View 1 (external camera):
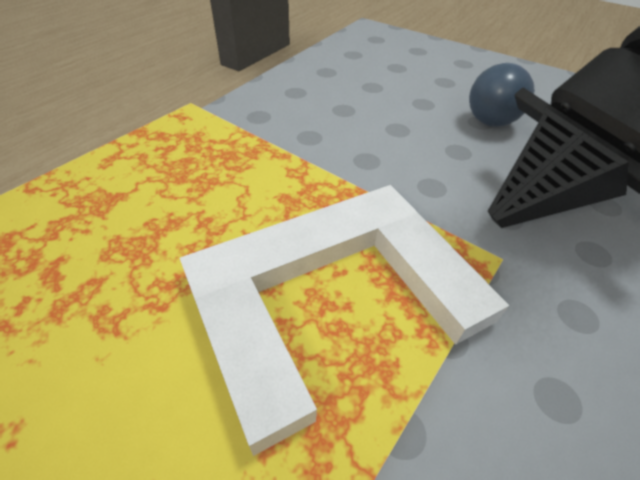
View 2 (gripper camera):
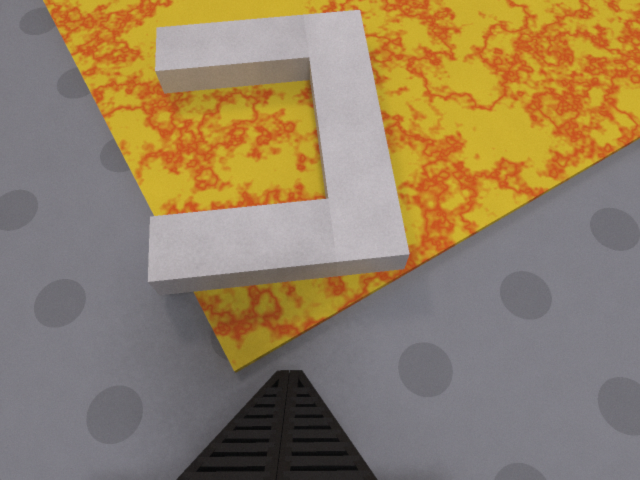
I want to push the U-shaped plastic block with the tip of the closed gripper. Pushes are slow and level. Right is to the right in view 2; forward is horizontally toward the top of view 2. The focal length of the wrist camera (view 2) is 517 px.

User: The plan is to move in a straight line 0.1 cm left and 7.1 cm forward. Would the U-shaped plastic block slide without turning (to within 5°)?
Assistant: Yes

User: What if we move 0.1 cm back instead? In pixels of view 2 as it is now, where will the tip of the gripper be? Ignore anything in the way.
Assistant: (290, 389)

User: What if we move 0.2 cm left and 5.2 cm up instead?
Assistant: (262, 338)
